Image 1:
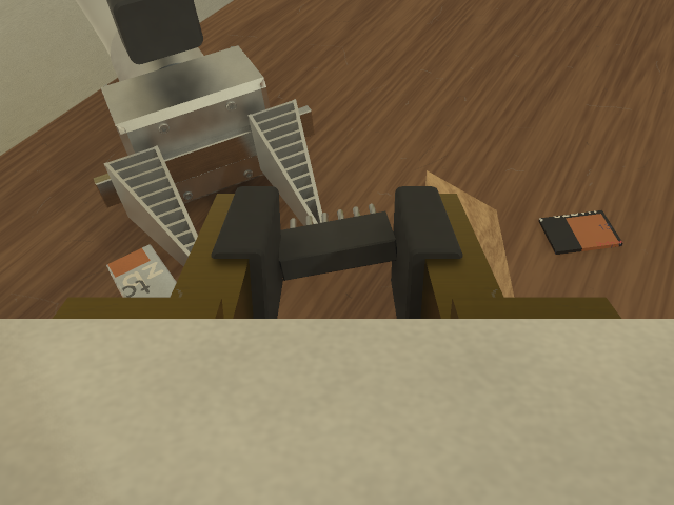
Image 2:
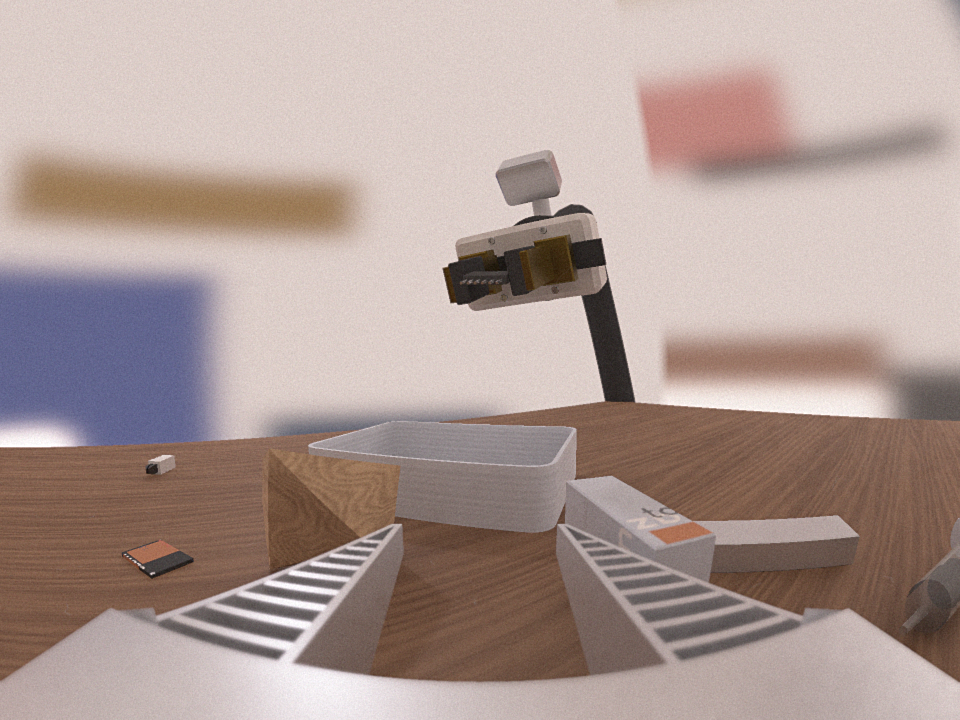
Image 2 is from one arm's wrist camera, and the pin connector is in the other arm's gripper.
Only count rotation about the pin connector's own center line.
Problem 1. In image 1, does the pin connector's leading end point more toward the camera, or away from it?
Away
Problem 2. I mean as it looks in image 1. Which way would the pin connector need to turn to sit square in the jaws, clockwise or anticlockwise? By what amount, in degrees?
9.7 degrees clockwise
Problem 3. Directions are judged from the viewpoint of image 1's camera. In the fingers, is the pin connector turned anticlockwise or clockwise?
Anticlockwise
